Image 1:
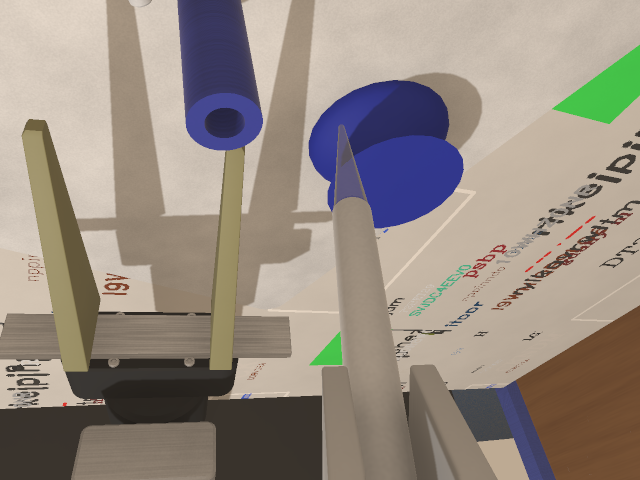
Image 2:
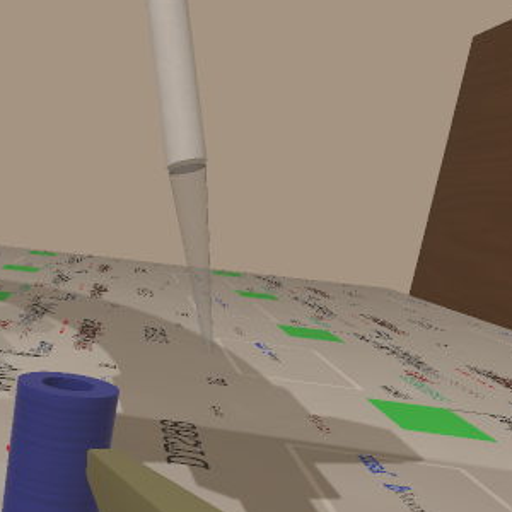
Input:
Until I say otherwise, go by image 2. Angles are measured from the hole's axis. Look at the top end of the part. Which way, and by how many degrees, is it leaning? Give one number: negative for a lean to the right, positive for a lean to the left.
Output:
+16°

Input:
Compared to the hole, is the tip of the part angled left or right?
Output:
Right.

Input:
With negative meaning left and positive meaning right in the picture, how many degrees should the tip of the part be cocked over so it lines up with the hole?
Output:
-16°

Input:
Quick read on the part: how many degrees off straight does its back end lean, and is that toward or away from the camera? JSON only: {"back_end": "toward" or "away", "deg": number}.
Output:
{"back_end": "away", "deg": 12}

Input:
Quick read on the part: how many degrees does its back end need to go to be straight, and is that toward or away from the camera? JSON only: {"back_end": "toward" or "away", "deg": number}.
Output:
{"back_end": "toward", "deg": 12}

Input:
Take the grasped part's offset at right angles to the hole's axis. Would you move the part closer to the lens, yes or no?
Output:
Yes

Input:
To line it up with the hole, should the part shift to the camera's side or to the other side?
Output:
the camera's side

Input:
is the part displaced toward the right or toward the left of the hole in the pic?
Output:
toward the right
